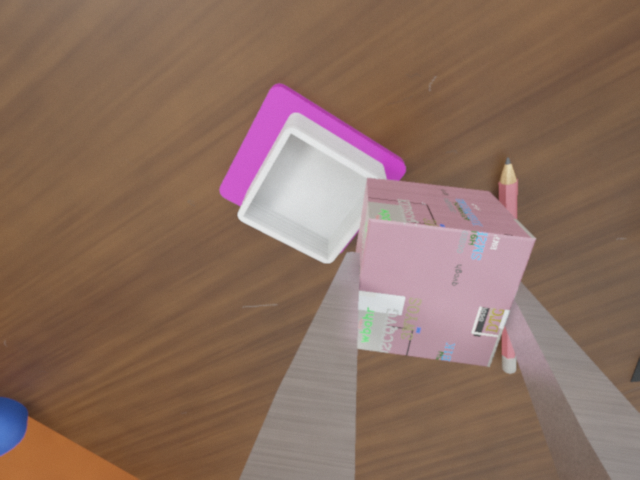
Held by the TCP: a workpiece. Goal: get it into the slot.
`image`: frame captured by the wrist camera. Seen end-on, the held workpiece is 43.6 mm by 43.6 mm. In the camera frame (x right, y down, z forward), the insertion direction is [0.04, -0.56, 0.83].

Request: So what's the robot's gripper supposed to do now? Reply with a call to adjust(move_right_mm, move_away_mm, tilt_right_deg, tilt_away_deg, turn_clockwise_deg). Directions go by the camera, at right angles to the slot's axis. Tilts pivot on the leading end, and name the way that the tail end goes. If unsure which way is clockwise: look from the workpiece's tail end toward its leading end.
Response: adjust(-40.4, -8.3, 2, 10, 27)
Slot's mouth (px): x=311, y=202
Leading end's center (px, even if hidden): x=415, y=238
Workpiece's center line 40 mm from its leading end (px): x=432, y=295
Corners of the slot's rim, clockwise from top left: x=290, y=132, x=384, y=188, x=327, y=260, x=242, y=216
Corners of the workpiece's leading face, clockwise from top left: x=368, y=178, x=486, y=192, x=458, y=292, x=353, y=279
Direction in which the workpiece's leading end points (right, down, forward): [0.10, -0.41, 0.91]
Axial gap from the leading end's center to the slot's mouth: 21.9 mm
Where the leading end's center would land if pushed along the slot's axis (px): x=407, y=210
